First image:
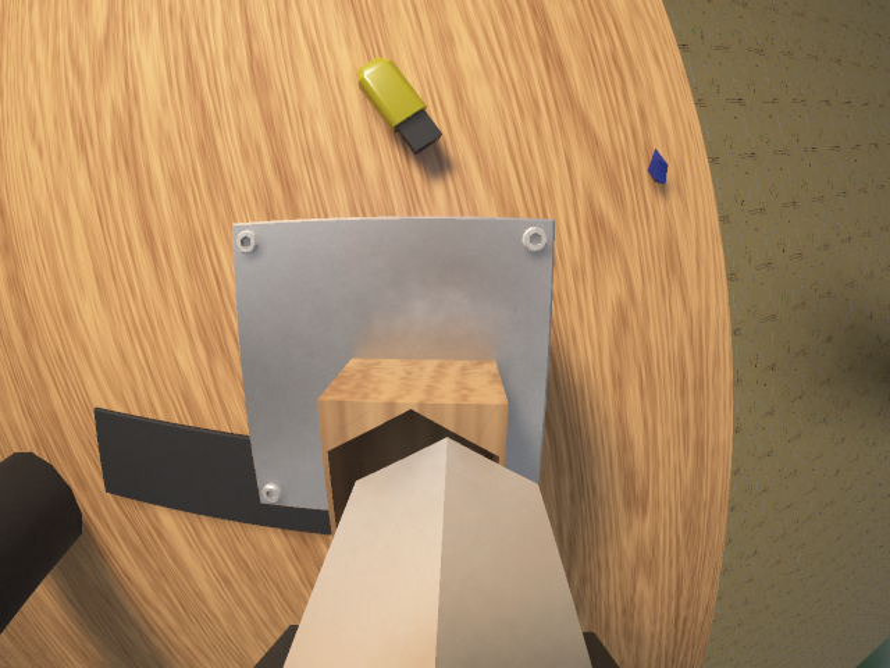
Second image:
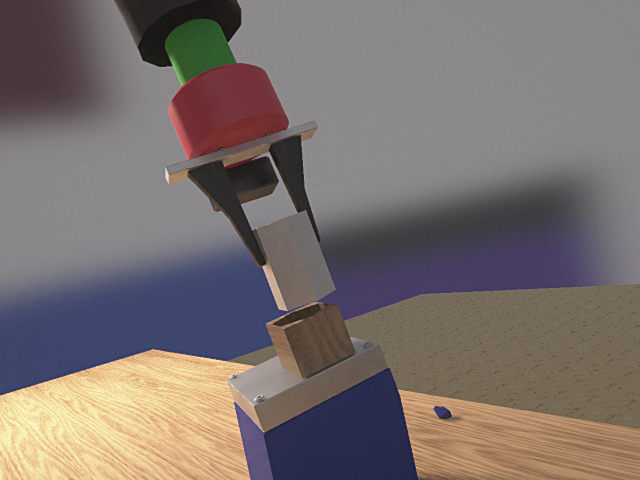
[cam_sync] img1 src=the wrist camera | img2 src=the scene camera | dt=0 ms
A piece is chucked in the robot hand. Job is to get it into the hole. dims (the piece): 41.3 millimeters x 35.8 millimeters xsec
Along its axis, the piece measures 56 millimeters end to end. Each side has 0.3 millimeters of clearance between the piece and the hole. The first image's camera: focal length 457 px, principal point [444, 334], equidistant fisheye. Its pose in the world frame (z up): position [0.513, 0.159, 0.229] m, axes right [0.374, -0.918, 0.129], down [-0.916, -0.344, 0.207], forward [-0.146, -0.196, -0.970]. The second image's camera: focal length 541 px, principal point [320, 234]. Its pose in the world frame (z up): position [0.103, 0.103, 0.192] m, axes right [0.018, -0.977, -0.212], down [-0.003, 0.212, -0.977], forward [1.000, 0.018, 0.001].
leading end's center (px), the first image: [446, 527]
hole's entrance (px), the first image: [412, 497]
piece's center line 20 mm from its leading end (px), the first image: [443, 594]
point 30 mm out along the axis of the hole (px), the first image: [397, 592]
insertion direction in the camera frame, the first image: [0.03, -0.21, 0.98]
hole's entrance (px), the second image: [300, 314]
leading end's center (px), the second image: [307, 299]
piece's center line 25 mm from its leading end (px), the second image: [293, 264]
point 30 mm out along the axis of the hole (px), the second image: [284, 272]
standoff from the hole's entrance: 7.7 mm
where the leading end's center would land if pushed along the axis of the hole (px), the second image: [311, 310]
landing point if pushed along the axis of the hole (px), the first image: [447, 506]
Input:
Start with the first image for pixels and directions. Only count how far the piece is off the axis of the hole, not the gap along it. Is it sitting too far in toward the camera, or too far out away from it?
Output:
Too far out away from it
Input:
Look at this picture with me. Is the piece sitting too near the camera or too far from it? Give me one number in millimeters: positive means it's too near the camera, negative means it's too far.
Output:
-1.5 mm
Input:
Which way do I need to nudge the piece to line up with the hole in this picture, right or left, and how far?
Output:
Left, 7.6 mm
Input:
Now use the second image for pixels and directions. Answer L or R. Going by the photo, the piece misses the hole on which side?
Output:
R
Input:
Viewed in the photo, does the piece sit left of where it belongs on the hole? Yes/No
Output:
No
